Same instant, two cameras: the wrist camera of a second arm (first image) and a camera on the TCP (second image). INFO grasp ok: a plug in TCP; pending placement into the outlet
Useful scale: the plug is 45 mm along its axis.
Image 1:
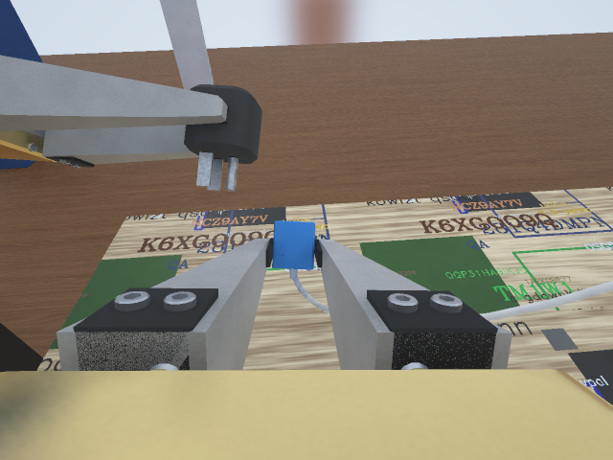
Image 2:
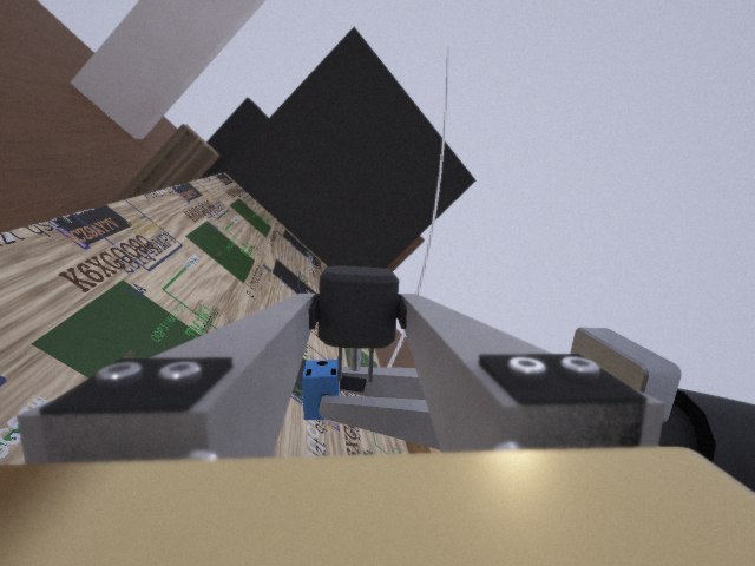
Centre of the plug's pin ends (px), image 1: [218, 189]
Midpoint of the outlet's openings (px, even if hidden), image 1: [295, 222]
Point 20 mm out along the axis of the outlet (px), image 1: [297, 186]
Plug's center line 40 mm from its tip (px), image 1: [227, 108]
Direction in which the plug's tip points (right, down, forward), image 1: [-0.10, 0.99, 0.00]
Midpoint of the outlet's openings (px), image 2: [321, 367]
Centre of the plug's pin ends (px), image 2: [354, 374]
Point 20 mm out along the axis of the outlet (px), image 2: [320, 331]
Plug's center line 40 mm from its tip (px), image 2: [359, 283]
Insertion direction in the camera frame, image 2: [-0.02, 0.97, 0.23]
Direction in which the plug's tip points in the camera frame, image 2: [-0.06, 0.99, 0.16]
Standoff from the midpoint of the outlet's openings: 14 mm
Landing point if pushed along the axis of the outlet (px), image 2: [354, 403]
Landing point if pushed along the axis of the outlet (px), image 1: [217, 217]
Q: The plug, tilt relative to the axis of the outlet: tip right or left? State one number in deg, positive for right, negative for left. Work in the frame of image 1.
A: -3
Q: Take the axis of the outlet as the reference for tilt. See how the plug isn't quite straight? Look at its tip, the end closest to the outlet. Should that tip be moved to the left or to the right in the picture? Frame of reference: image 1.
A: Right
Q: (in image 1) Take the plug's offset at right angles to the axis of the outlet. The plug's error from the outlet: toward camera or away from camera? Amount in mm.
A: Toward camera, 8 mm.
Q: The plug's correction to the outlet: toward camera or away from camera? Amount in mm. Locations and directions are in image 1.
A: Away from camera, 8 mm.
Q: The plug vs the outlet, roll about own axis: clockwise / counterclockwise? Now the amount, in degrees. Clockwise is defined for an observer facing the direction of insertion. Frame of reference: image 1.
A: Clockwise, 2°
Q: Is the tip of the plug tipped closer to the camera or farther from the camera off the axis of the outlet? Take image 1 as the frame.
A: Farther
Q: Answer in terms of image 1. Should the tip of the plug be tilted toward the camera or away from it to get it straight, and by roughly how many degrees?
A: Toward the camera, 3°
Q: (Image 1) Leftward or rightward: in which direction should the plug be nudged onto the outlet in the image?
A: Rightward
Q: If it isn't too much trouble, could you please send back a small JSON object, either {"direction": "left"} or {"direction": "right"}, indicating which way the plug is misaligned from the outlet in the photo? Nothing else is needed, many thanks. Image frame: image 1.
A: {"direction": "left"}
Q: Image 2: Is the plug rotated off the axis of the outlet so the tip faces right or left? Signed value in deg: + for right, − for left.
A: -3
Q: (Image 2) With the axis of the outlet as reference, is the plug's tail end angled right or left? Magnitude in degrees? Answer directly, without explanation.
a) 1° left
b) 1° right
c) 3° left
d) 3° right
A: d
